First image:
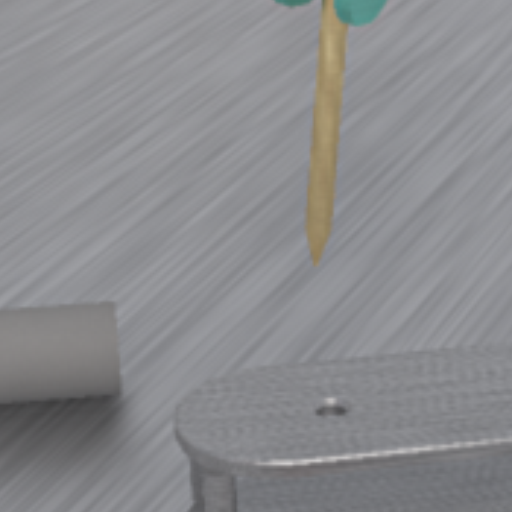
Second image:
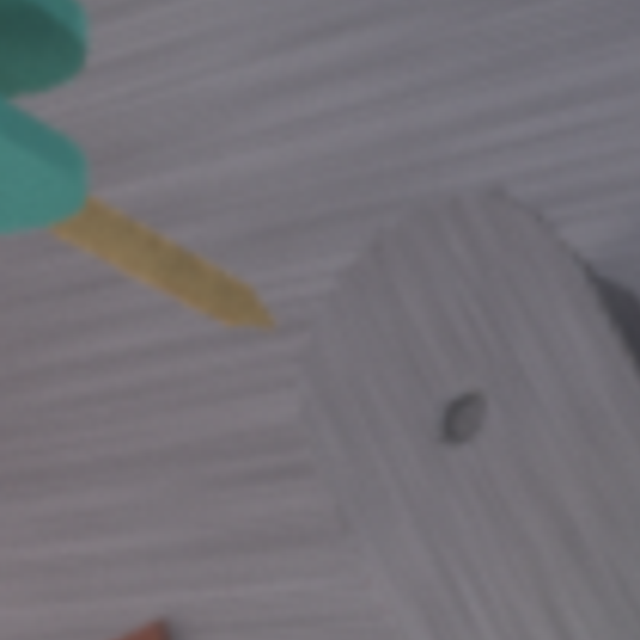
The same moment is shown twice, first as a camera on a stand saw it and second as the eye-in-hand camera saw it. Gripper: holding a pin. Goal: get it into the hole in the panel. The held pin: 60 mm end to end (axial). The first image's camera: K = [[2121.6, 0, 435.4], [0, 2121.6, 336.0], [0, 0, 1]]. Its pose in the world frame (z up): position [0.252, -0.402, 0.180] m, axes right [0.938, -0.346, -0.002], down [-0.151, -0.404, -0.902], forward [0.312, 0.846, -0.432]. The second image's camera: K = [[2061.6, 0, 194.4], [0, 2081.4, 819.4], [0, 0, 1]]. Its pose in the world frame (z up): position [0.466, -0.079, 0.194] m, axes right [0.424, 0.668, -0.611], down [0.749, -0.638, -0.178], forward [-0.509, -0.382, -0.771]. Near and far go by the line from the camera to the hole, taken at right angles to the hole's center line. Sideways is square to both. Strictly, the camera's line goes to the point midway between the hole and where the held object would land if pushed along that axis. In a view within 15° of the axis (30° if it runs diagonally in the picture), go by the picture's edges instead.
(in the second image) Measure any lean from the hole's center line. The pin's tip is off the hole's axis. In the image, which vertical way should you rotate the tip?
Down
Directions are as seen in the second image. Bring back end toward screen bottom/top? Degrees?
Toward screen top, 2°
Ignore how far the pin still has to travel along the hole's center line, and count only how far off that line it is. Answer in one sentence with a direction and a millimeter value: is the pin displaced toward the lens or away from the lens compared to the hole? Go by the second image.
It is displaced 3.7 mm away from the lens.
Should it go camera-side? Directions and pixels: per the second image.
Yes.
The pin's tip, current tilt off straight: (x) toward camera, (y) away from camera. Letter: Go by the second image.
y
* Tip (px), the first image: [315, 266]
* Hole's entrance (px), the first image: [331, 407]
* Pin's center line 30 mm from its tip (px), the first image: [330, 77]
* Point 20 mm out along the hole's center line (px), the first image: [328, 293]
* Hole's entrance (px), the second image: [458, 414]
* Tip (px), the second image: [273, 324]
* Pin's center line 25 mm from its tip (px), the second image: [111, 235]
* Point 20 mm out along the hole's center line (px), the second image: [350, 344]
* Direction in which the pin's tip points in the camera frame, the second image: [0.57, 0.10, 0.82]
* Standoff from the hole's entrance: 26.4 mm
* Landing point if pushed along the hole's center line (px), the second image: [422, 418]
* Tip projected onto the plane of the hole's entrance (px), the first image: [319, 419]
